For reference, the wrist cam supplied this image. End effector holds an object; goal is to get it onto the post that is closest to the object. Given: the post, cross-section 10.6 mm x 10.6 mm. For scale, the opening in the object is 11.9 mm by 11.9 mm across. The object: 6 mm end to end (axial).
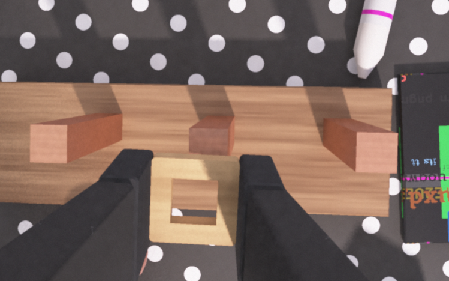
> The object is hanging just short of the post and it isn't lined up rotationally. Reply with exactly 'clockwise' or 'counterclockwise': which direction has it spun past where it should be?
clockwise
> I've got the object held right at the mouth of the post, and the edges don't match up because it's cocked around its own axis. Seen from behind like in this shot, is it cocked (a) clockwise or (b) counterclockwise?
a
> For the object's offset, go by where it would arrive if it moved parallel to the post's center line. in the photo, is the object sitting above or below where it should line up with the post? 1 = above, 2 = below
2
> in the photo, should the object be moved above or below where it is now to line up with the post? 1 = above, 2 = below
1
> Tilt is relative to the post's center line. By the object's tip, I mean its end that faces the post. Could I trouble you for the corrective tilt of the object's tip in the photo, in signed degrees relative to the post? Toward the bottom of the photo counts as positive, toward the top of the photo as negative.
+5.8°
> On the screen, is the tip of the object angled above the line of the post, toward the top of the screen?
Yes
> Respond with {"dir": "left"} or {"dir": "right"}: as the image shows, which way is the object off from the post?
{"dir": "left"}
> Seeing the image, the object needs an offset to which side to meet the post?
The right
